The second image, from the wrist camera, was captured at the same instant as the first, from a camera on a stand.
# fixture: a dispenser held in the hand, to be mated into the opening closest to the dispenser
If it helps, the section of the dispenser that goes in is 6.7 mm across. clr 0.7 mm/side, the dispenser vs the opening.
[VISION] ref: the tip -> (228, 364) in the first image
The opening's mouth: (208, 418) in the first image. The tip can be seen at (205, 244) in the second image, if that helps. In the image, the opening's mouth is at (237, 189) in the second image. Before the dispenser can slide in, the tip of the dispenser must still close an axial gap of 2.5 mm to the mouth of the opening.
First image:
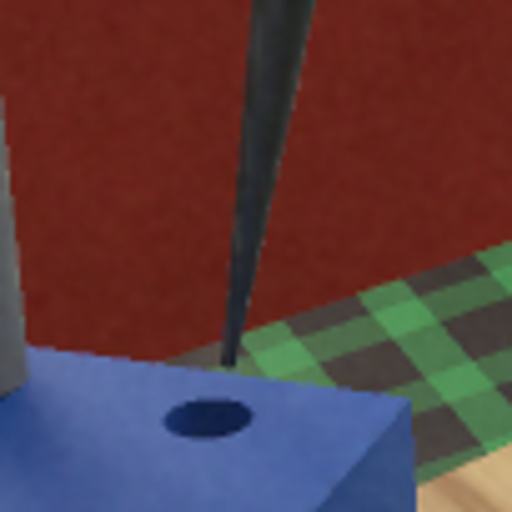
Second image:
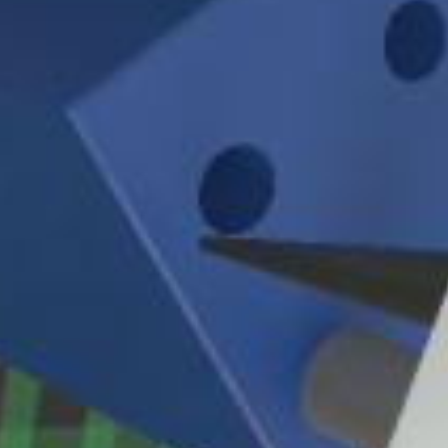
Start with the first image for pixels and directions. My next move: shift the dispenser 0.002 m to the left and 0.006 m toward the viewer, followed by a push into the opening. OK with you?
Not yet. Tilt the dispenser's back end 11.6° to the left and 2.7° away from the viewer, pivoting on its tip. Then make that move, and guide it straight in.
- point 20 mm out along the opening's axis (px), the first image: (191, 216)
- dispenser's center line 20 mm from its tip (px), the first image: (258, 168)
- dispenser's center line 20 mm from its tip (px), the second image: (330, 268)
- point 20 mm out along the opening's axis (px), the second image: (391, 238)
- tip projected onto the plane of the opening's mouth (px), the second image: (188, 237)
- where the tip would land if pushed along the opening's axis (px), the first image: (230, 389)

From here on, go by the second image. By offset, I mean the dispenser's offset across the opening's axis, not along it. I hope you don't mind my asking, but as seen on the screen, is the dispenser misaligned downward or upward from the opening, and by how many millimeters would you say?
Downward, 5 mm

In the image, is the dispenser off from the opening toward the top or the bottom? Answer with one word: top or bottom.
bottom

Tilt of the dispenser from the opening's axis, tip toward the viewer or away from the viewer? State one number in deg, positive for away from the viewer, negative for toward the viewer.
11.0

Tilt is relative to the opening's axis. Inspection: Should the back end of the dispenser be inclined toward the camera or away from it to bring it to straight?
The back end should be inclined 11.0° away from the camera.
